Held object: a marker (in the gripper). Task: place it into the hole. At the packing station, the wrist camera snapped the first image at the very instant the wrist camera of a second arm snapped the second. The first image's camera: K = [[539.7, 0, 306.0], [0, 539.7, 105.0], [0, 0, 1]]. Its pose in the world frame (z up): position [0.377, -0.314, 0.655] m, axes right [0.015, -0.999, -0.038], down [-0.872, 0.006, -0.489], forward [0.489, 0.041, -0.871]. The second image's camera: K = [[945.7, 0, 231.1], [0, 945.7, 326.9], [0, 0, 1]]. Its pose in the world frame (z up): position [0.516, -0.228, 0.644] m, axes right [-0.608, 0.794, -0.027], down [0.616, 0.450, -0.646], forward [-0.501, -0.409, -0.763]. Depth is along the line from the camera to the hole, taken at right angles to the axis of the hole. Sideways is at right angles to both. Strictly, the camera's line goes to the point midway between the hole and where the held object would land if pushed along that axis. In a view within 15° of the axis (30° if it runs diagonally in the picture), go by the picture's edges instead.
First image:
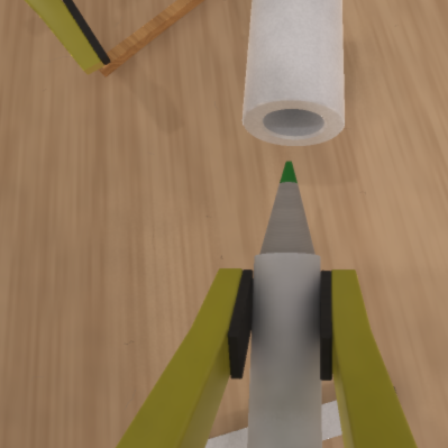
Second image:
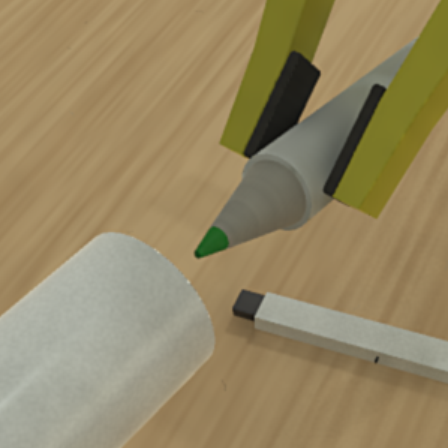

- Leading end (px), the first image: [288, 161]
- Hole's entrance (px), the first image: [293, 125]
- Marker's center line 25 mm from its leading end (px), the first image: [287, 263]
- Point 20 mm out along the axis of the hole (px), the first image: [291, 196]
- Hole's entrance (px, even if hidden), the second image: [151, 299]
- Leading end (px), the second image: [197, 254]
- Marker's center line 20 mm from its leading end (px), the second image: [265, 201]
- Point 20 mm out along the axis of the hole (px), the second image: [225, 231]
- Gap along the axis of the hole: 1.13 cm
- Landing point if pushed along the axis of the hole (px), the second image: [154, 294]
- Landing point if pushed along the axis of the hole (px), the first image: [290, 122]
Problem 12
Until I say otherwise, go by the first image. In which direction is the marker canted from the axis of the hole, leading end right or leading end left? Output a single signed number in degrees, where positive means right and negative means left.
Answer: -1.0
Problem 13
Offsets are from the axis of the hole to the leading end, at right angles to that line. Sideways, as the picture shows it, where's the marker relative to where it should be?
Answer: Too far left
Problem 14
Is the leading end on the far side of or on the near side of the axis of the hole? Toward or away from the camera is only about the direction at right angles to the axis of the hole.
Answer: Near side
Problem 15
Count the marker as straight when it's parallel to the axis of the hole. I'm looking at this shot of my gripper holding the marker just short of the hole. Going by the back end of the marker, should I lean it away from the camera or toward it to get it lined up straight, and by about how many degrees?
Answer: Toward the camera, 7.0°
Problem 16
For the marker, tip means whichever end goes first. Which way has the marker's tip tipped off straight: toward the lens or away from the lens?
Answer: Toward the lens, by 7.0°.
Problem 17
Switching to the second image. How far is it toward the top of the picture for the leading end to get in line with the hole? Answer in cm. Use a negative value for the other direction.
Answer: -0.03
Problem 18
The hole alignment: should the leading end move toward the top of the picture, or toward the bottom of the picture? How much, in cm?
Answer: 0.03 cm down
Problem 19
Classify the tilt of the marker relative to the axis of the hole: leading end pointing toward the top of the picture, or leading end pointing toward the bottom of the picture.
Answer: Up
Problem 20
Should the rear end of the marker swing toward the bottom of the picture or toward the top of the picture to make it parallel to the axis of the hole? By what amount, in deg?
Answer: 3.5° up
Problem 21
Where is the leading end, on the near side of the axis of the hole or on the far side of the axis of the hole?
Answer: Near side
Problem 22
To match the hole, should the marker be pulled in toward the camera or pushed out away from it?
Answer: Pushed out
